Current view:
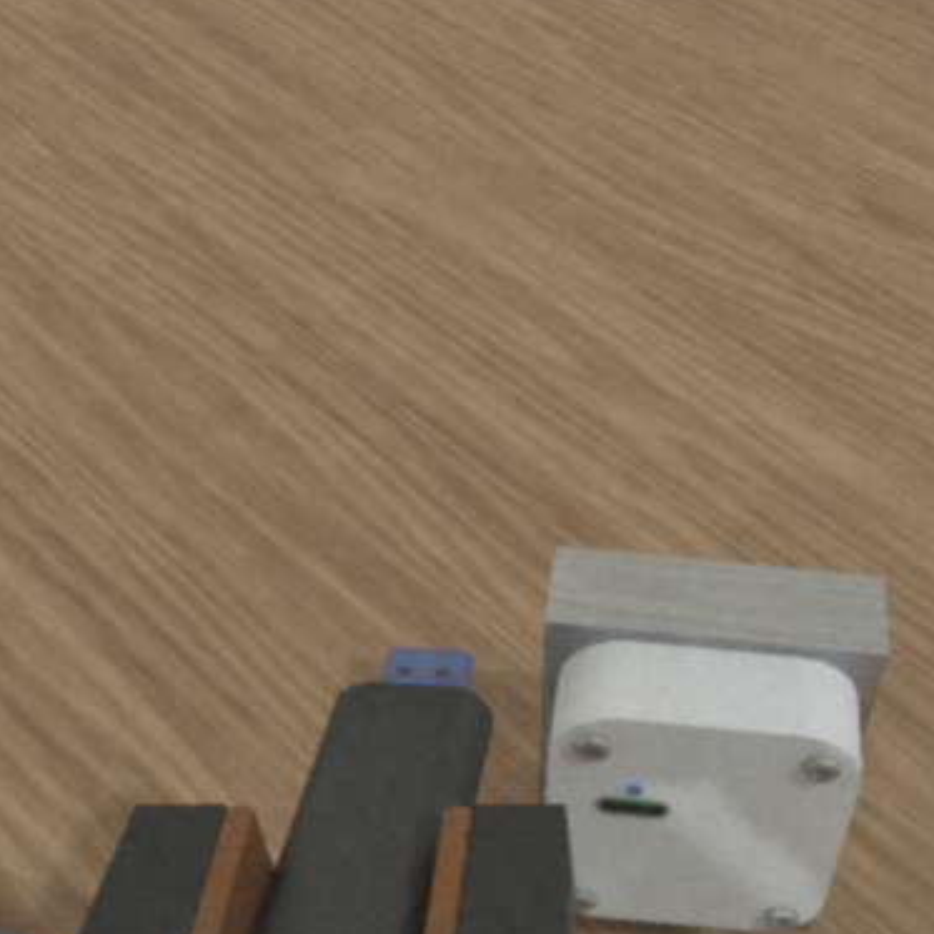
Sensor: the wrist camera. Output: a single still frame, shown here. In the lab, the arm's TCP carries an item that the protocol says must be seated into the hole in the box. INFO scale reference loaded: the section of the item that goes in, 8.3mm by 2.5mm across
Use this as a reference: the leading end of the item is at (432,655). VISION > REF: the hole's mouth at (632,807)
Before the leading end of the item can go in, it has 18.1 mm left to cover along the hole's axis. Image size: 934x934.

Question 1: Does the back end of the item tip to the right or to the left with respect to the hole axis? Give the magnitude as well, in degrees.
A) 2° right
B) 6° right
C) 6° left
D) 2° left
D
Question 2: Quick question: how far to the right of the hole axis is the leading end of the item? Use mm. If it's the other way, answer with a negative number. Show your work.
Leading end at (432,655), hole at (632,807)
Gap along the axis ≈ 18.1 mm
Pushed straight in, it lands at (463,521)
Its miss has a component of 206.3 px to the left
Scale that way ≈ 8.46 px/mm
Offset = 206.3 / 8.46 = 24.4 mm
Answer: -24.4
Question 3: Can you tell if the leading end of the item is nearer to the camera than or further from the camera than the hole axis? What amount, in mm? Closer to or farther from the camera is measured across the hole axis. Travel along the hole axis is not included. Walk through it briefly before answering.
Leading end at (432,655), hole at (632,807)
Gap along the axis ≈ 18.1 mm
Pushed straight in, it lands at (463,521)
Its miss has a component of 258.9 px nearer to the camera
Scale that way ≈ 5.17 px/mm
Offset = 258.9 / 5.17 = 50.1 mm
Answer: 50.1 mm nearer
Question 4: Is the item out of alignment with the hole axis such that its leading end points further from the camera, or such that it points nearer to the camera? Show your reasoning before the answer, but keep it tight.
If it were straight, the item would be seen about 53° from end-on
It's seen about 48° from end-on
Its back end leans 53 - 48 = 5° nearer to the camera, so its leading end points further from the camera
Answer: further
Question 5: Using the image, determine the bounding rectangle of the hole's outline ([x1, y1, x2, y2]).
[599, 798, 665, 815]
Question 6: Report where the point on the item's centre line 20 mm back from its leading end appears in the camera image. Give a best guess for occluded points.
(381,825)
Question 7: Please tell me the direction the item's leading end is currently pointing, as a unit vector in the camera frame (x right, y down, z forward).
[0.07, -0.60, 0.79]
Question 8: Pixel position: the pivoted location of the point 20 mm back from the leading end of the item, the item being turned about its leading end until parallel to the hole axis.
(390,838)
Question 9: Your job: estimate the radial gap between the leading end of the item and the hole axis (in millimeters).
55.7
